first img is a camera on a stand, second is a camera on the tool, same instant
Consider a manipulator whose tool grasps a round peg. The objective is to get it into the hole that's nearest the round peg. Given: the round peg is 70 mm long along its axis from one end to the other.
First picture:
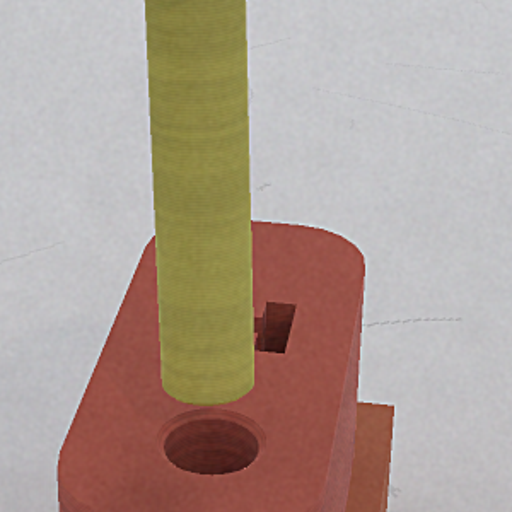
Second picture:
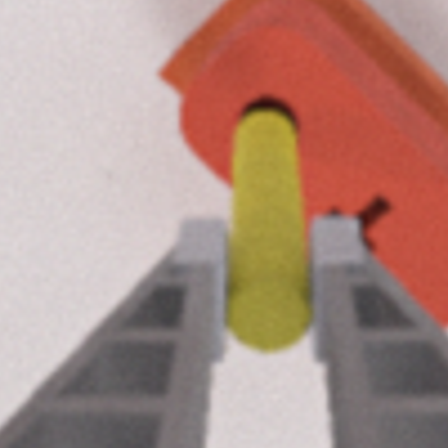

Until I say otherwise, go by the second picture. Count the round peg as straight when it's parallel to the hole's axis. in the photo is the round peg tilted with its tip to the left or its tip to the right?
left
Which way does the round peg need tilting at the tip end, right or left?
Right
